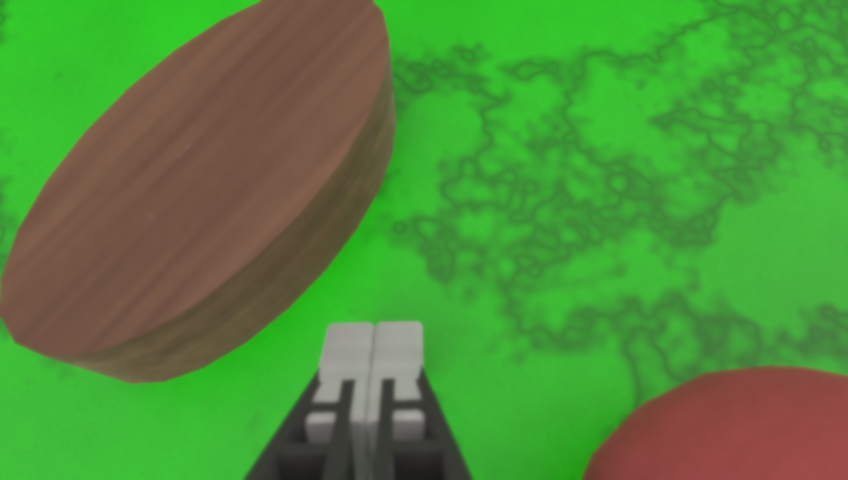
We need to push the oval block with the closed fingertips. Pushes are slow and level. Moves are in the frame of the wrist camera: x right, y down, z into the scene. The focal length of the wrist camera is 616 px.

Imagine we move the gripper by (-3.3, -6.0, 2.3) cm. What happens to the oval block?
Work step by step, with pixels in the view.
The push goes from (376, 355) to (259, 111).
In the view, it goes mostly up.
The center of mass is at (235, 185). Projected to the push's height, it's at (247, 204).
The push's line passes right of the center of mass.
Pushing up, right of the center of mass, turns it counterclockwise.
Answer: It slides, and turns counterclockwise by about 40° (seen from above).

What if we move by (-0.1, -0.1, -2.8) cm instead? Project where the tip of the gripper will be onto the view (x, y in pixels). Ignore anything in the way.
(359, 382)

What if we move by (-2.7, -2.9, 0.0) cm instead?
(256, 226)

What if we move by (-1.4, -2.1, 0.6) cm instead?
(318, 262)

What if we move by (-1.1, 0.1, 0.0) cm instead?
(327, 361)
